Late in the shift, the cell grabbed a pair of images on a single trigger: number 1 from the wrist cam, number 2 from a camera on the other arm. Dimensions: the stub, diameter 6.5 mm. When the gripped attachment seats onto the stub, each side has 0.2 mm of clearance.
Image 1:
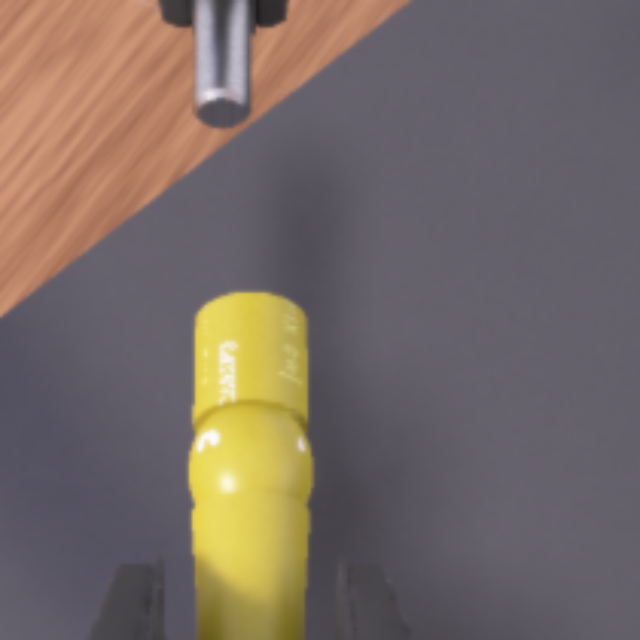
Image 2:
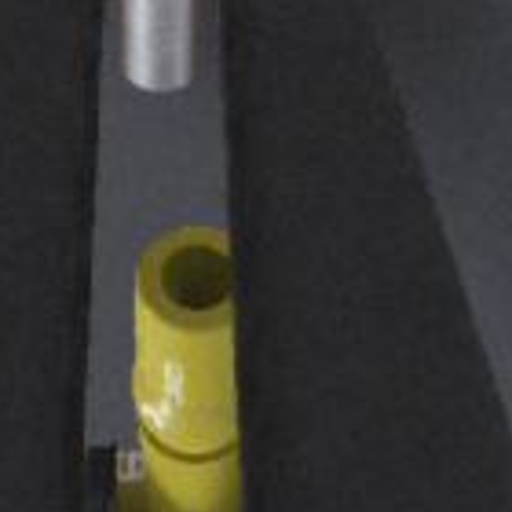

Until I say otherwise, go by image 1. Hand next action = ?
Move the gripped attachment 3 mm left and 1 mm away from the camera. Then push it straight on.
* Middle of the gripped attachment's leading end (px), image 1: (251, 321)
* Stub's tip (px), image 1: (221, 113)
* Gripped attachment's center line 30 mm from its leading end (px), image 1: (250, 595)
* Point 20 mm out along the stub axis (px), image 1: (219, 267)
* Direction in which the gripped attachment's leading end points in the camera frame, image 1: [0.00, -0.91, 0.40]
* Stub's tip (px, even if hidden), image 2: (160, 65)
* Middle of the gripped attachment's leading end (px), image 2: (197, 276)
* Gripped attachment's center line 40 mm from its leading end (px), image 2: (192, 504)
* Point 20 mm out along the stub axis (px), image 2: (160, 214)
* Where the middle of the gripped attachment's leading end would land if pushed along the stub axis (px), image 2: (201, 77)
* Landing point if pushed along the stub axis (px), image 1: (251, 105)
